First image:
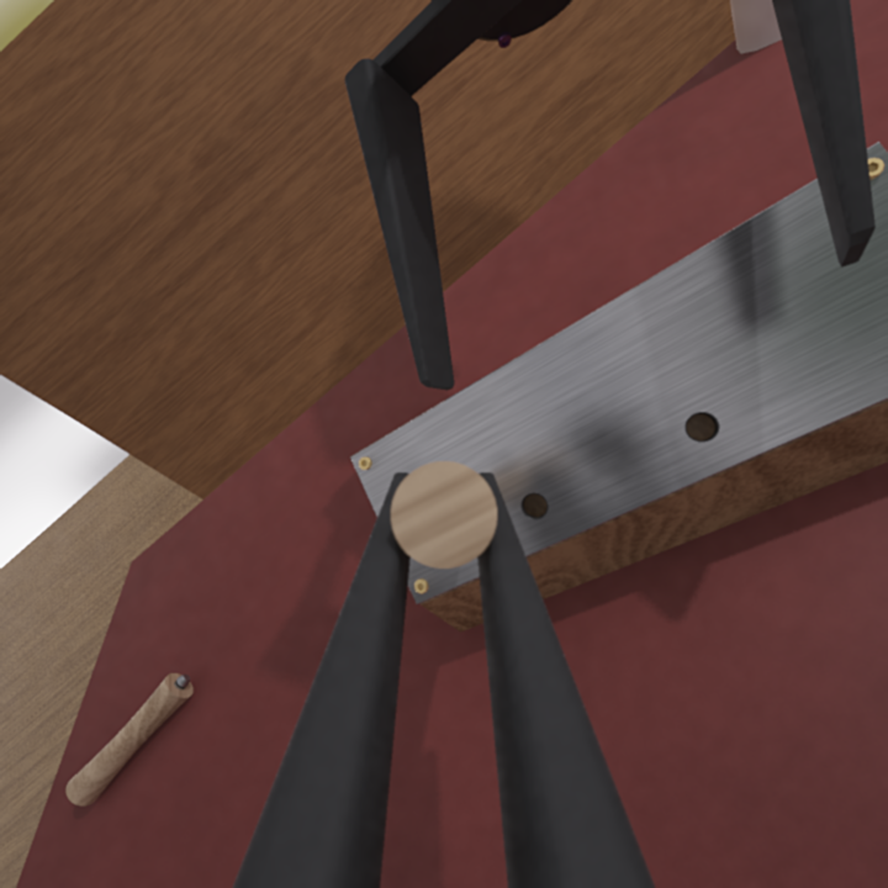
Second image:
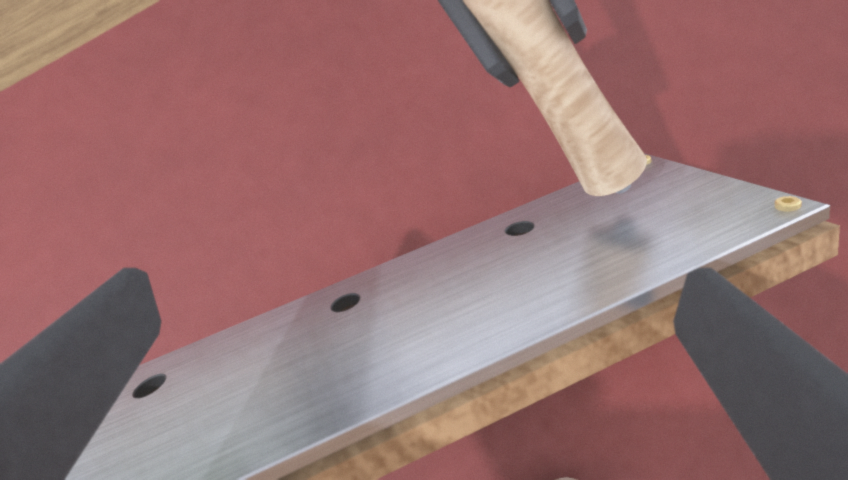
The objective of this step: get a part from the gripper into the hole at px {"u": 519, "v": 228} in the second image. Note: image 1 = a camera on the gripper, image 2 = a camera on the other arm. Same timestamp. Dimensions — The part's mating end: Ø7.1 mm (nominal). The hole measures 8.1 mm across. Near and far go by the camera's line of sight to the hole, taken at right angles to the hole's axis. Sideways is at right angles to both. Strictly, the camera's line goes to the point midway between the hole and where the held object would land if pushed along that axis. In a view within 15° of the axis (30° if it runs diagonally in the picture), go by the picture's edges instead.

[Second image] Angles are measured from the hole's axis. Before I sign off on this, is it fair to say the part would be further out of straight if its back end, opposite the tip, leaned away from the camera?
No
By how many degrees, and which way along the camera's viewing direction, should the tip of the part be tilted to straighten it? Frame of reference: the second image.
9° toward the camera
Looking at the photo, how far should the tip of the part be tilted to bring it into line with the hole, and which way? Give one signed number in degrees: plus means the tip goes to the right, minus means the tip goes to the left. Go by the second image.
-20°
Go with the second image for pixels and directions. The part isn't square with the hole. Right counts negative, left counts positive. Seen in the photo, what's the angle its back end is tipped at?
20°
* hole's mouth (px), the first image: (534, 506)
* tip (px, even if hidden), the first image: (444, 512)
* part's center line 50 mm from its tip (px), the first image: (444, 513)
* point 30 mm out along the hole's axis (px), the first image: (518, 521)
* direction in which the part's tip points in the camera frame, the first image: [0.00, 0.15, 0.99]
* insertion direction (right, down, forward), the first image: [0.34, 0.01, 0.94]
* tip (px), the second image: (622, 187)
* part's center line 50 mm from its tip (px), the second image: (529, 36)
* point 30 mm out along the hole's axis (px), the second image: (496, 131)
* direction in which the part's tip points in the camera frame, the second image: [0.61, 0.67, 0.42]
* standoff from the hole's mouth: 5.3 mm
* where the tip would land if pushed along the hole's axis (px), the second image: (625, 204)
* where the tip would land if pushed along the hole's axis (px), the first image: (449, 510)
